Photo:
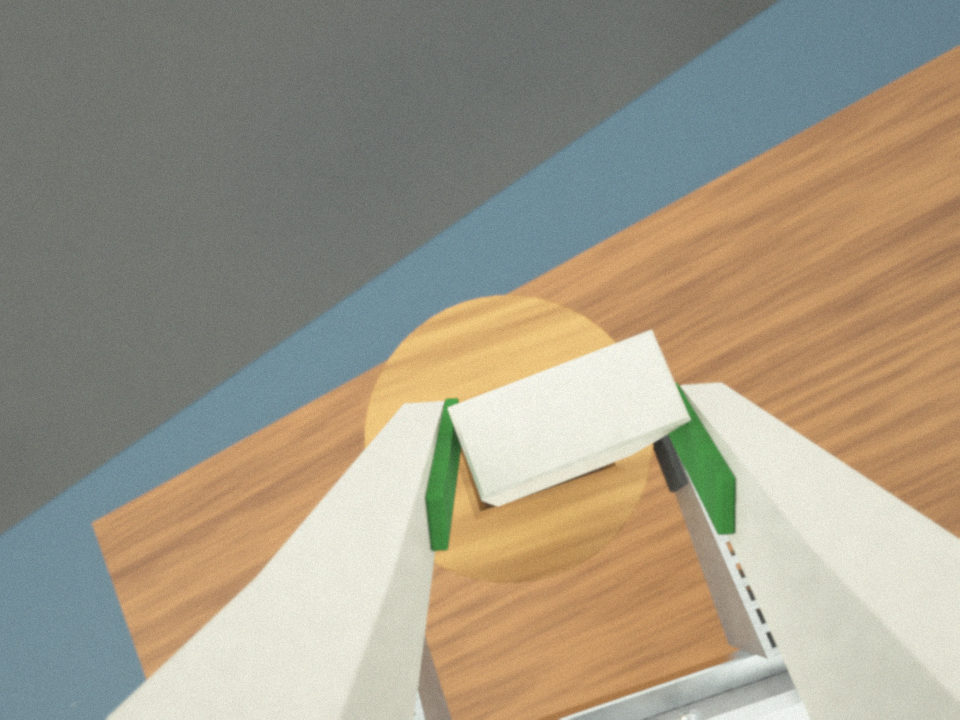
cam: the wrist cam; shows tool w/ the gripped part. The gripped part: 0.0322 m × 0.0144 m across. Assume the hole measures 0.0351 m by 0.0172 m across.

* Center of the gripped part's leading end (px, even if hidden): (553, 450)
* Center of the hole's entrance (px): (536, 454)
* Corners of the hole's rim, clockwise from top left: (458, 444), (592, 398), (616, 465), (480, 511)
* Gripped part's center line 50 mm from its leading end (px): (562, 427)
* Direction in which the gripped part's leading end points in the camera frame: [0.06, 0.19, 0.98]
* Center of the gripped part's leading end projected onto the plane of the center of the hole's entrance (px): (551, 455)
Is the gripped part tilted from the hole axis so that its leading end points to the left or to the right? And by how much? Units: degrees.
Left, 0.1°
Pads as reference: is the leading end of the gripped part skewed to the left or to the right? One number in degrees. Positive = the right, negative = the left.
-0.5
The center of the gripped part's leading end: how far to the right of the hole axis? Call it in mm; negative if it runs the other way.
3.5
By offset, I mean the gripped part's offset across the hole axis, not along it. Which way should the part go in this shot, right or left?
It should go left.
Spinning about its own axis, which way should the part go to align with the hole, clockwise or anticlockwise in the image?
It should go clockwise.
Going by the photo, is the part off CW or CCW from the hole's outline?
It's off 2.3° CCW.
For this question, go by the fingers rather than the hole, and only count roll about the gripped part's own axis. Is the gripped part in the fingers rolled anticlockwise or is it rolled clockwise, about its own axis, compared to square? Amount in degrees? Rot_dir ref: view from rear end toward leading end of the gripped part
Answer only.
Anticlockwise, 17.3°
